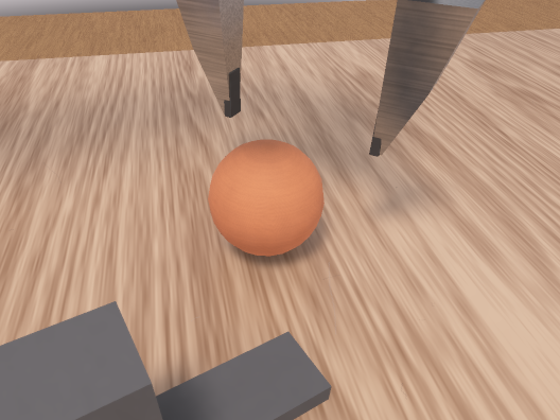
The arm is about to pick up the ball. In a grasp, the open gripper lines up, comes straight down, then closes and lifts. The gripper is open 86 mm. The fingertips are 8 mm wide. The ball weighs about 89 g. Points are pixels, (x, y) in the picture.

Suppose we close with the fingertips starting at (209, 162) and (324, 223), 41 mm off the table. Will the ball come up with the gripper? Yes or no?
Yes
